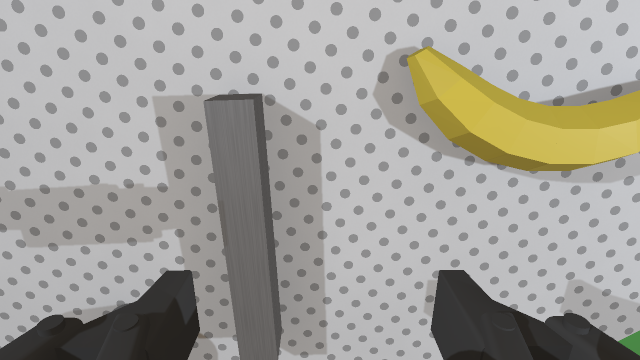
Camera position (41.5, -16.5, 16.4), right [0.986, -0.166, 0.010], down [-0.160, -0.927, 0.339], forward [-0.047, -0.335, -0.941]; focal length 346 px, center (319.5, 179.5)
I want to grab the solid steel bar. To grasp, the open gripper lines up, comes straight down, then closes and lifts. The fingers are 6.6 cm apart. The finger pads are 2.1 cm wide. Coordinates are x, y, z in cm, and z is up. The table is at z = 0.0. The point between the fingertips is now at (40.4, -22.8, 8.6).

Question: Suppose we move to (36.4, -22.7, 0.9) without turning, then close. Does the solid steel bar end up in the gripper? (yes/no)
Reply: yes
